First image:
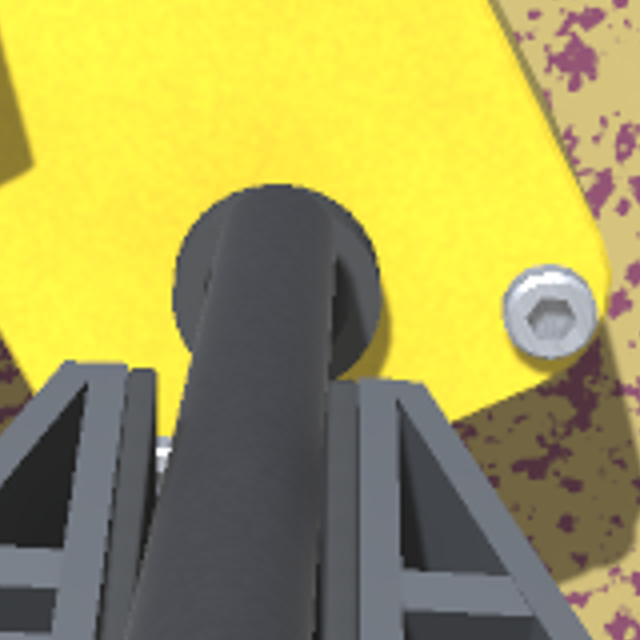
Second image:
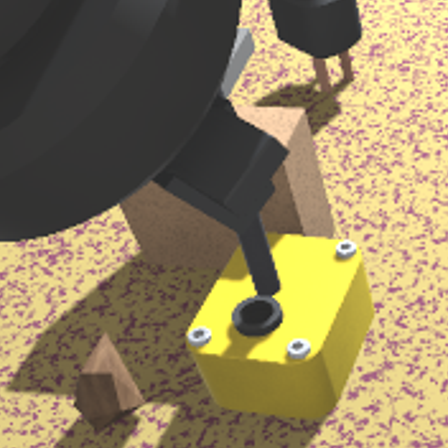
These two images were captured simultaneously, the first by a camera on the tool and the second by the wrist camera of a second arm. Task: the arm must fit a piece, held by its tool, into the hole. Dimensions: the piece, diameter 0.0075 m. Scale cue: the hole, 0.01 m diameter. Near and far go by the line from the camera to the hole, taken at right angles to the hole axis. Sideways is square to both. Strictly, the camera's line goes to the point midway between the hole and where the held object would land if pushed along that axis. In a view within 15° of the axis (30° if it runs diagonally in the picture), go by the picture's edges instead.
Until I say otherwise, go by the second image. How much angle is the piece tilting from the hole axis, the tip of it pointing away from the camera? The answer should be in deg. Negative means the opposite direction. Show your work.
If it were straight, the piece would be seen about 50° from end-on
It's seen about 53° from end-on
Its back end leans 53 - 50 = 3° away from the camera, so its tip points towards the camera
=> -3
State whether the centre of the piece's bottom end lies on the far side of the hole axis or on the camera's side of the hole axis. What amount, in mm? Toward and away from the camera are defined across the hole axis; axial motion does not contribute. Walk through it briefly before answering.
The second image: tip at x=268, y=288, hole at x=256, y=312
The first image: tip at x=278, y=241, hole at x=276, y=300
Let g be the gap along the axis, d the offset away from the second image's camera, and s the offset to the right in the second image
s ≈ 5.5 mm
In the second image it looks 5.3 mm out along the axis: 0.75 g + 0.66 d - 0.01 s = 5.3
In the first image it looks 0.0 mm across the axis (right is positive): -0.88 d + 0.47 s = 0.0
Solving: g = 4.6 mm, d = 2.9 mm
=> 2.9 mm to the far side
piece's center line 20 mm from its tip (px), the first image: x=258, y=375
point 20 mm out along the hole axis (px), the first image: x=273, y=456
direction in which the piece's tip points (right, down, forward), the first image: [0.05, -0.16, 0.99]
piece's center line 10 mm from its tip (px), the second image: x=259, y=260
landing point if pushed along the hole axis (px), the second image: x=272, y=300
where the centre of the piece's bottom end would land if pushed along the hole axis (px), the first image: x=278, y=213
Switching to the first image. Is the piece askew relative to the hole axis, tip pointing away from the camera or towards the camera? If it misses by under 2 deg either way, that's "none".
away
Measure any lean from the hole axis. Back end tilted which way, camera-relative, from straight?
Toward the camera.
